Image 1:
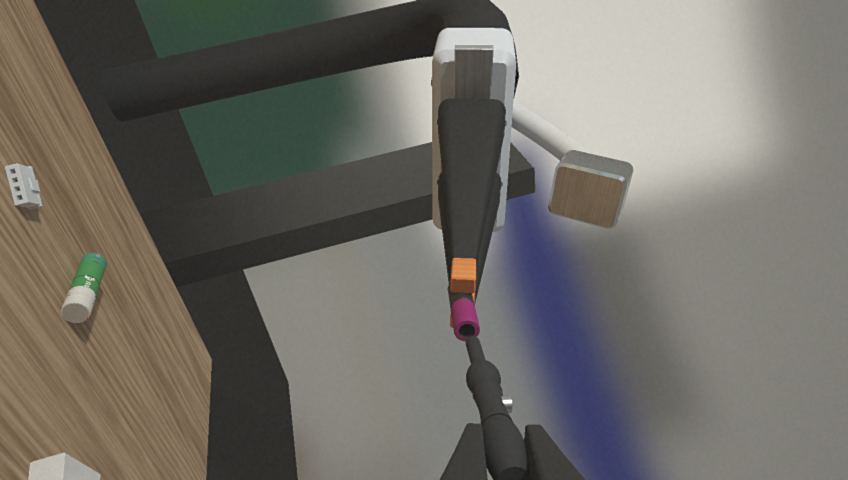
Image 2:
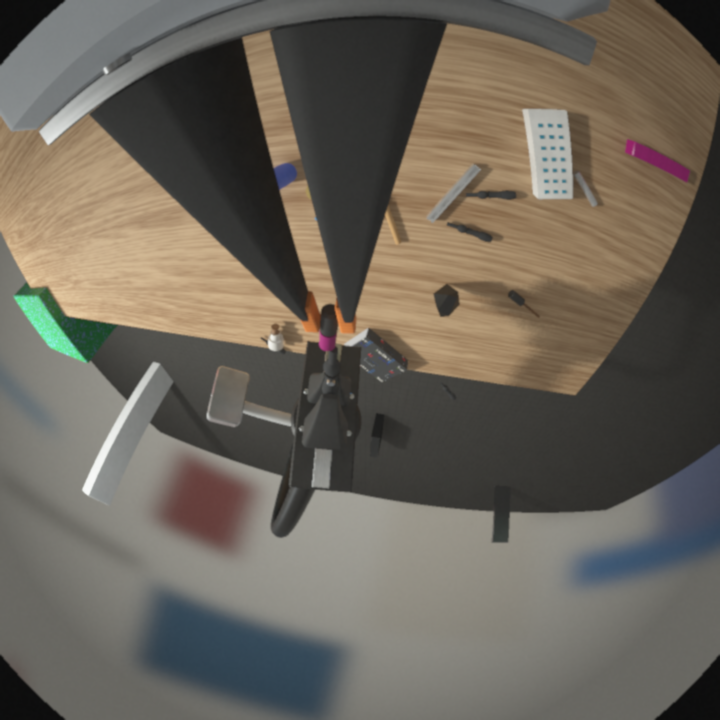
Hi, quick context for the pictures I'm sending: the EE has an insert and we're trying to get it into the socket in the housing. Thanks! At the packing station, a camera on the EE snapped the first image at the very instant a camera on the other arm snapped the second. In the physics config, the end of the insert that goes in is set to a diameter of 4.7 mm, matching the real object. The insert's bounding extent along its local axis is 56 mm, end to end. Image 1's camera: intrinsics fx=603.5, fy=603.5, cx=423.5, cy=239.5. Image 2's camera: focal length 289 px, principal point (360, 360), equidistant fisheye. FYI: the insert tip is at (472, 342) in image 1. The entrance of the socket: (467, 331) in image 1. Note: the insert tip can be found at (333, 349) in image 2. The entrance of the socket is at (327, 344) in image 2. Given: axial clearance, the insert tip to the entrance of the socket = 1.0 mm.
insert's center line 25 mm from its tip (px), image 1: (487, 393)
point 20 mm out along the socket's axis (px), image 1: (474, 368)
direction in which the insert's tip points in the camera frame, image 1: [-0.10, -0.42, 0.90]
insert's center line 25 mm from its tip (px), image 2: (331, 372)
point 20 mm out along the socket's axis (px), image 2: (325, 361)
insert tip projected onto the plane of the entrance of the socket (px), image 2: (333, 348)
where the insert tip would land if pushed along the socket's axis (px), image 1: (472, 340)
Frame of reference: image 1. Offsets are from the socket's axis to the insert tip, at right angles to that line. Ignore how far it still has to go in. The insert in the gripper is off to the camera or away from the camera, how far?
Away from the camera, 3.8 mm.
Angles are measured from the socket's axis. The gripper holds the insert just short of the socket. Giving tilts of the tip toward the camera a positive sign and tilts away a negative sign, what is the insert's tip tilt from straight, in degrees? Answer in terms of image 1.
+2°
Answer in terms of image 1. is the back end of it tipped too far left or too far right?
right
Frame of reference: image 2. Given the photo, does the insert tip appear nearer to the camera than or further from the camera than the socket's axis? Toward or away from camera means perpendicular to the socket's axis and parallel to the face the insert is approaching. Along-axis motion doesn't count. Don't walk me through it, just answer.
nearer
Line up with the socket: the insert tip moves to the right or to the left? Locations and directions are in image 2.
left
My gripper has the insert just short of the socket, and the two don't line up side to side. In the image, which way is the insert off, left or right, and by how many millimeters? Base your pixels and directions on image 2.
Right, 3.5 mm
